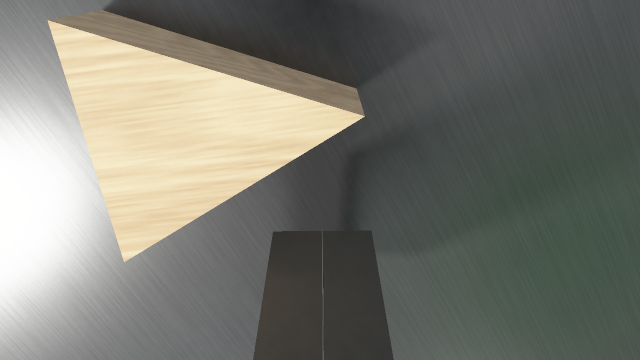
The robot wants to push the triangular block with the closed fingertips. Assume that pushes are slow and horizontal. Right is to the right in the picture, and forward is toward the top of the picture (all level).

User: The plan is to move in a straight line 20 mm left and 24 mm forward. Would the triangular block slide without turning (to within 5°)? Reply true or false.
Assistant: true

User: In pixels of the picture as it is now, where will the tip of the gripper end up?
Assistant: (210, 161)

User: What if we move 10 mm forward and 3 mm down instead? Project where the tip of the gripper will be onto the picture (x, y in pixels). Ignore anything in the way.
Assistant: (322, 226)
